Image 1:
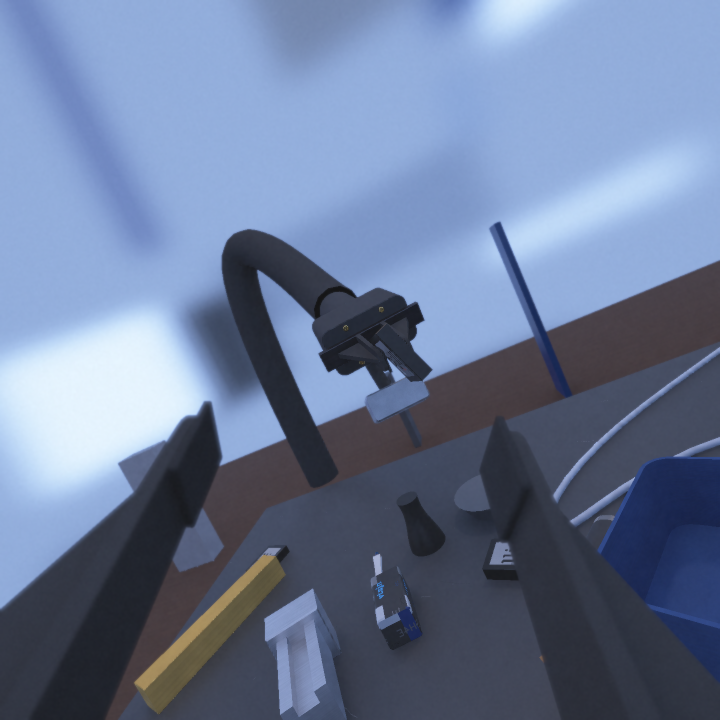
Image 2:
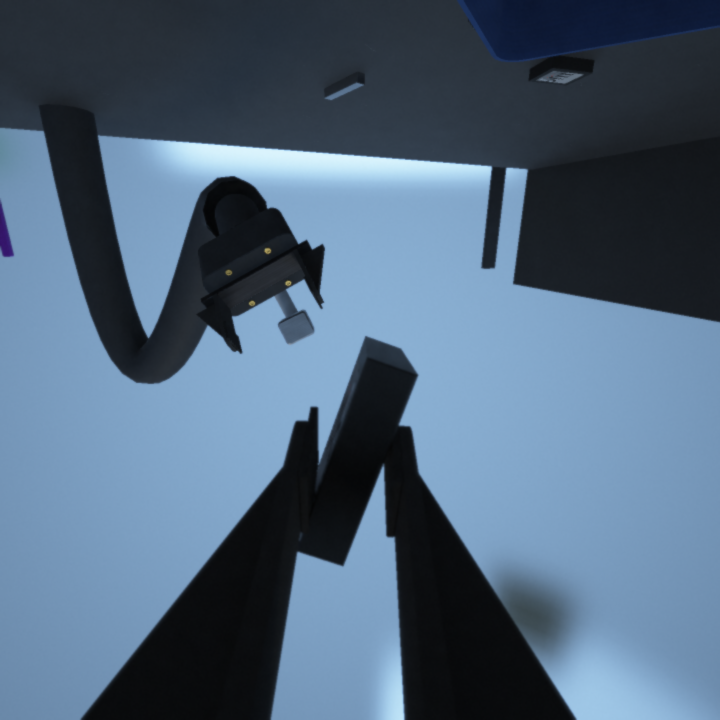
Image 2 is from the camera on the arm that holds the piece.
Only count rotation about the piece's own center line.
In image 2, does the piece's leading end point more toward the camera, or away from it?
Away
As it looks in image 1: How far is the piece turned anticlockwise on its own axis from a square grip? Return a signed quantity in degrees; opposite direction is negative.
16.6
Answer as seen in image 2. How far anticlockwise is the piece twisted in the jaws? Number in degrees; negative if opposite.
-16.6
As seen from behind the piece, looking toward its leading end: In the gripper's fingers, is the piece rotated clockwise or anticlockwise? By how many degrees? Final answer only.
16.6 deg clockwise
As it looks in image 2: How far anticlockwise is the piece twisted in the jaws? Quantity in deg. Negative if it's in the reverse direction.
-16.6
